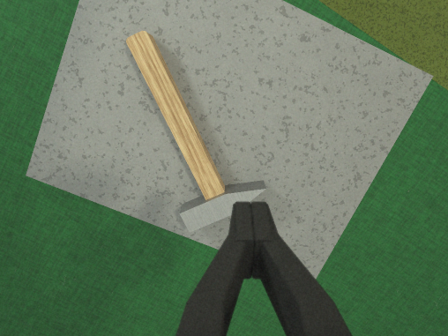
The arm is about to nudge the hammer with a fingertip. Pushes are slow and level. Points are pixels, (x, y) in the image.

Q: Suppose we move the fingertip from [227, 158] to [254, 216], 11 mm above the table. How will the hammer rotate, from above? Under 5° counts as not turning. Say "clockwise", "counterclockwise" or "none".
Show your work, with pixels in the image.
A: In the image, it goes mostly down.
The center of mass is at [213, 195].
The push's line passes right of the center of mass.
Pushing down, right of the center of mass, turns it clockwise.
Answer: clockwise
